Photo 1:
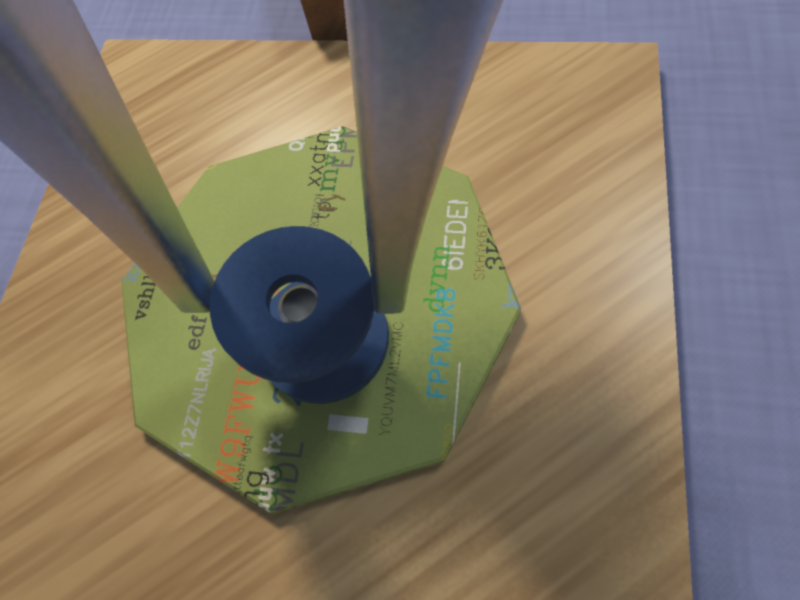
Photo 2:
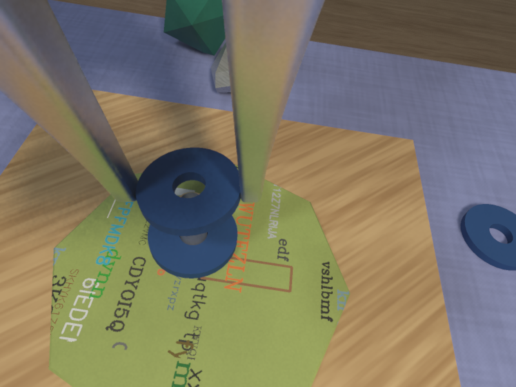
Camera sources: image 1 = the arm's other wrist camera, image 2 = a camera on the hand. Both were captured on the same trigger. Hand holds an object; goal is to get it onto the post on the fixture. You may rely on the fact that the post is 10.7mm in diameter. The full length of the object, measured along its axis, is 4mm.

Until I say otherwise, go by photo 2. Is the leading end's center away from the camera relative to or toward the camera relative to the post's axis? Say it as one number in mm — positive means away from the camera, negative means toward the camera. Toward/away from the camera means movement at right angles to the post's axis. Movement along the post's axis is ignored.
1.6
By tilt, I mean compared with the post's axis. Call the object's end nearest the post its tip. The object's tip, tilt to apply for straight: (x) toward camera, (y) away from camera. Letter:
y
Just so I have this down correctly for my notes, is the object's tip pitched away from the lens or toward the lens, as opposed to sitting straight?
Toward
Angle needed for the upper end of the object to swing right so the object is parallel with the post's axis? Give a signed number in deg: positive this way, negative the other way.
5.6
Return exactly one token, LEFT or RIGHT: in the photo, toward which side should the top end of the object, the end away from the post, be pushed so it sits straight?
RIGHT
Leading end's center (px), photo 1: [295, 305]
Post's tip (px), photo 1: [299, 304]
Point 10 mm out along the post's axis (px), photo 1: [286, 287]
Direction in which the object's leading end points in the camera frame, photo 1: [0.00, 0.37, 0.93]
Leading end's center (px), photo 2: [190, 192]
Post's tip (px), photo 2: [191, 202]
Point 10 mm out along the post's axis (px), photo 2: [189, 184]
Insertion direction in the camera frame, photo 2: [-0.10, 0.59, 0.80]
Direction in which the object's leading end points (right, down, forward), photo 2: [0.00, 0.61, 0.79]
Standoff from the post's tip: 3.3 mm
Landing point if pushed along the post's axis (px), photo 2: [191, 198]
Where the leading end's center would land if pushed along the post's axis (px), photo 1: [299, 310]
